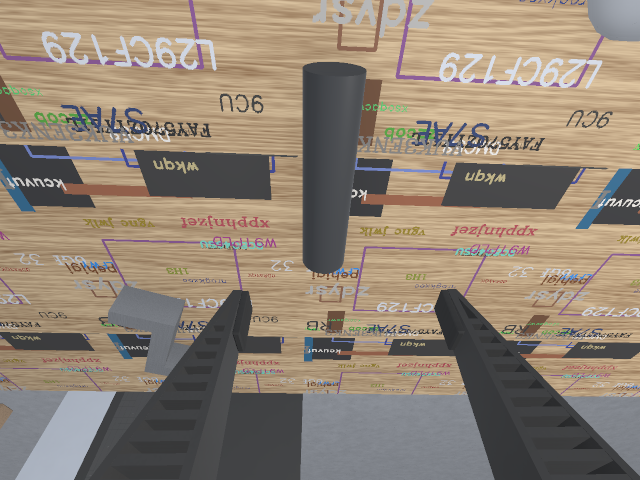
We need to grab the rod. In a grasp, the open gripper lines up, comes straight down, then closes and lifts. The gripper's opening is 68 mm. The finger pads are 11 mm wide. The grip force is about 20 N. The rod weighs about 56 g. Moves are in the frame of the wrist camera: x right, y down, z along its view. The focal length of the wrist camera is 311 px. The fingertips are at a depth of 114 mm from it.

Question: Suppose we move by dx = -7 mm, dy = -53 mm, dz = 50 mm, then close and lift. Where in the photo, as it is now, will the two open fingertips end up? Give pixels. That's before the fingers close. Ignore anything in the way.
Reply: (259, 180) and (388, 180)

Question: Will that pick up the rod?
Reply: Yes.

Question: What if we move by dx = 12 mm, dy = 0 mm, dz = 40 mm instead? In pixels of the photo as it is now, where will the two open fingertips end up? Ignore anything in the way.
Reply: (293, 284) and (431, 283)

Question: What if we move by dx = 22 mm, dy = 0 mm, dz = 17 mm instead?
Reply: (313, 291) and (474, 291)

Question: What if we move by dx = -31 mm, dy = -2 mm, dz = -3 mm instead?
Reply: (160, 296) and (352, 295)

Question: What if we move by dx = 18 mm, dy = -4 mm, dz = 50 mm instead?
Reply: (305, 274) and (434, 273)

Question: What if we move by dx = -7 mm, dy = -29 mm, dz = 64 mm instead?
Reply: (264, 226) and (383, 226)

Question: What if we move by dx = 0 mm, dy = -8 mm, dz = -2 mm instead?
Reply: (249, 277) and (438, 276)

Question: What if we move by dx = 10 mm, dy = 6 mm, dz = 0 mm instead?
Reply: (278, 315) and (463, 314)

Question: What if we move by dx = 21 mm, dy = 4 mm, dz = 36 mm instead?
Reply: (311, 293) and (452, 292)
